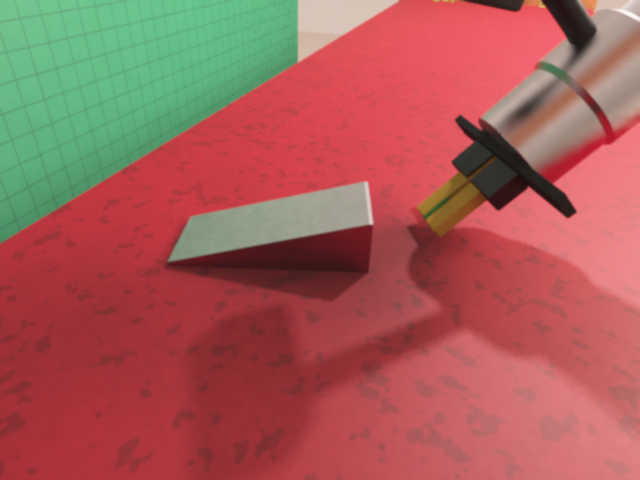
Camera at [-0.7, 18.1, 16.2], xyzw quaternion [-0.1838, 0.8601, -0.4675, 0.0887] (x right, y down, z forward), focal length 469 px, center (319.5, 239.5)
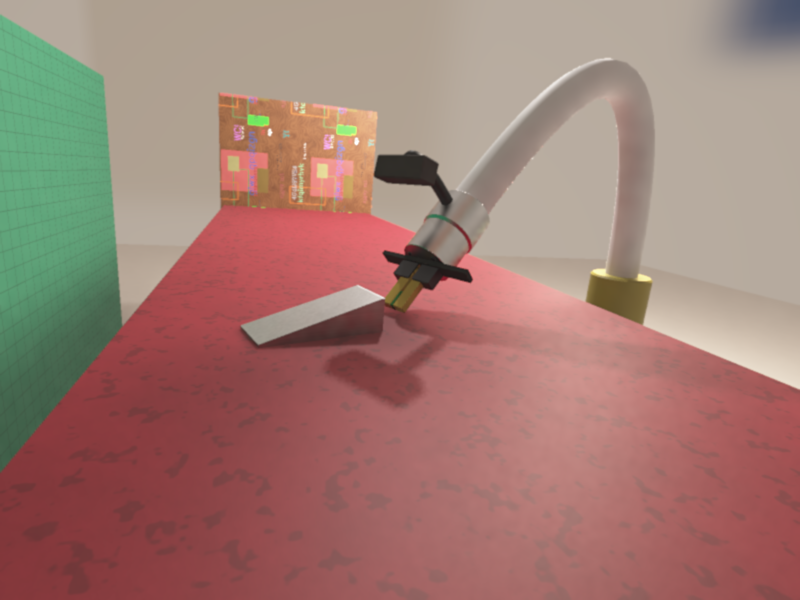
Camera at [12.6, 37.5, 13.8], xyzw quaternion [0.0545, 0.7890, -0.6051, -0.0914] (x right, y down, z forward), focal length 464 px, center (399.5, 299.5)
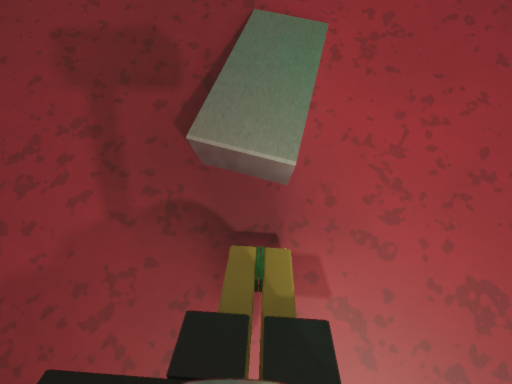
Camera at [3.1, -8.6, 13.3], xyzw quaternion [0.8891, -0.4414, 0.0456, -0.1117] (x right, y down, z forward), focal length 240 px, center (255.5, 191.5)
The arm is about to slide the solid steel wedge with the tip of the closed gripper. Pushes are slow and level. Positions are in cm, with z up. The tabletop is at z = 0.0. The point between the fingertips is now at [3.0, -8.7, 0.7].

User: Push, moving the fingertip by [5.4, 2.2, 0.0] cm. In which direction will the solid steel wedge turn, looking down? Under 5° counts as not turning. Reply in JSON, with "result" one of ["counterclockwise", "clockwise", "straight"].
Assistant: {"result": "counterclockwise"}

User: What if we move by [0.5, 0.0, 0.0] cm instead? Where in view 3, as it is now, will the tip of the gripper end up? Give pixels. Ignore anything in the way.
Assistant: [265, 244]
